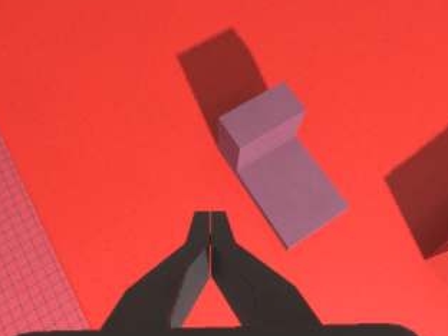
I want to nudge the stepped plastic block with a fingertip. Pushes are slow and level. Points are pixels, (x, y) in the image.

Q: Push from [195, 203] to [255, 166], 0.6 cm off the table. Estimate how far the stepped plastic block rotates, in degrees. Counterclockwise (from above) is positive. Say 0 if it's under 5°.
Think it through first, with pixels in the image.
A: In the image, it goes mostly right.
The center of mass is at [269, 151]. Projected to the push's height, it's at [267, 157].
The push's line passes through the center of mass.
Pushing right, through the center of mass, slides it with almost no turn.
Answer: 0
